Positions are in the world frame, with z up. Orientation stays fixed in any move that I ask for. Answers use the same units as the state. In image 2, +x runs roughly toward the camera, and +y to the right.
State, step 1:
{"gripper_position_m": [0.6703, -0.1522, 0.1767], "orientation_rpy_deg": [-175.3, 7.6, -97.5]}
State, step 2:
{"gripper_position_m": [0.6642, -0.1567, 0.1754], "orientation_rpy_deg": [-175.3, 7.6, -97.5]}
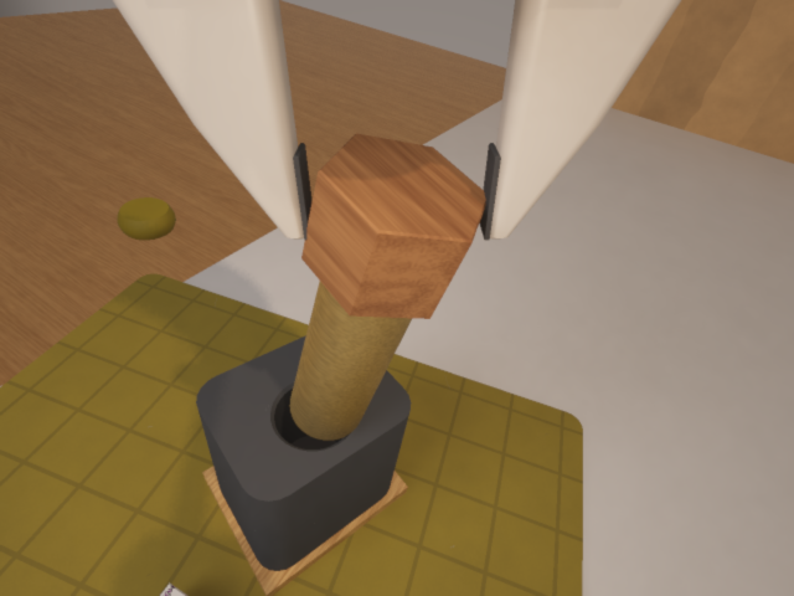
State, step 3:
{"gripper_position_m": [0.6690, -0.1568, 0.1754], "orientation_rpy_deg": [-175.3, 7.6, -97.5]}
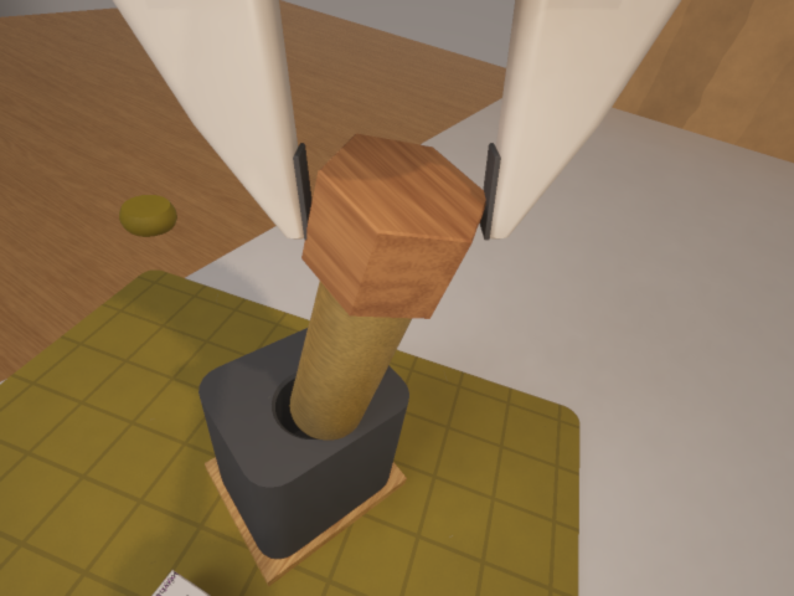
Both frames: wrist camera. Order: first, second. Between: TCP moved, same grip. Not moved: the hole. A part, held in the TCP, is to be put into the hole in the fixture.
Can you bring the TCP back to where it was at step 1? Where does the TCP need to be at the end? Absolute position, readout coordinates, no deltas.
[0.6703, -0.1522, 0.1767]

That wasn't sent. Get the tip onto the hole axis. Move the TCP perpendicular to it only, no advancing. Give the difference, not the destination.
[-0.0039, -0.0050, 0.0000]

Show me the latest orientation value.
[-175.3, 7.6, -97.5]
